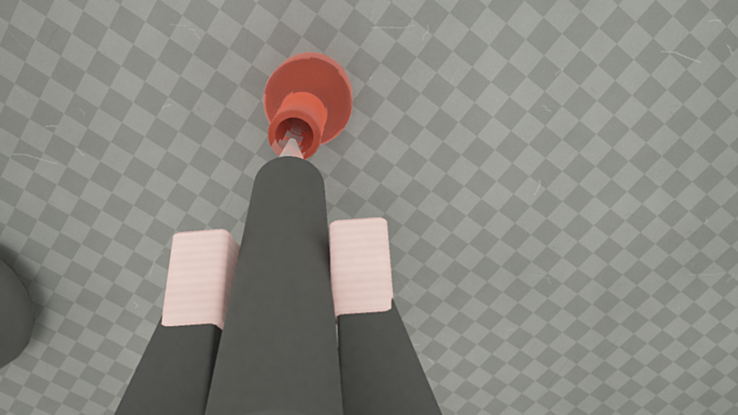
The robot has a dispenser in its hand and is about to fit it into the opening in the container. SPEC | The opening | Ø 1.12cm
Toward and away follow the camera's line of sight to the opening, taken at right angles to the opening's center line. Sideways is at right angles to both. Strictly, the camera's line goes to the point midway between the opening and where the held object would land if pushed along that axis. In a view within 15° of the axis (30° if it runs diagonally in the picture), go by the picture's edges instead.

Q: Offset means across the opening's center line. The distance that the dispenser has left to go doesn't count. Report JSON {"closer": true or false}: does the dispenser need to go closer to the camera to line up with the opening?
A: {"closer": false}
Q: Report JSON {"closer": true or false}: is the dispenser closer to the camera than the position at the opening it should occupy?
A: {"closer": true}
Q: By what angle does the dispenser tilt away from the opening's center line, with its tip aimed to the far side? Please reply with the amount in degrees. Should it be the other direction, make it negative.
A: -3
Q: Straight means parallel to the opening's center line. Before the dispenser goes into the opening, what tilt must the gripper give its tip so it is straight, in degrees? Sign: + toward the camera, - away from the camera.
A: -3°
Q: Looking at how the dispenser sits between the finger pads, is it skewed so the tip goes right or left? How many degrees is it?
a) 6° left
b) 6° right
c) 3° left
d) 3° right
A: a
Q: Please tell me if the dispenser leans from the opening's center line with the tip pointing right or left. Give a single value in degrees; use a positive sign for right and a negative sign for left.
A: -6
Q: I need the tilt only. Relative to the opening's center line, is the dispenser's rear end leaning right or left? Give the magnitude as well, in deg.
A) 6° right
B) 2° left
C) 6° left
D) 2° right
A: A
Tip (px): (292, 142)
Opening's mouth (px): (294, 136)
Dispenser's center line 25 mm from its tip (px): (289, 181)
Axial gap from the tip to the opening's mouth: 9 mm
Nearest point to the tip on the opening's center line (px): (290, 145)
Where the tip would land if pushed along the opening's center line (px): (295, 133)
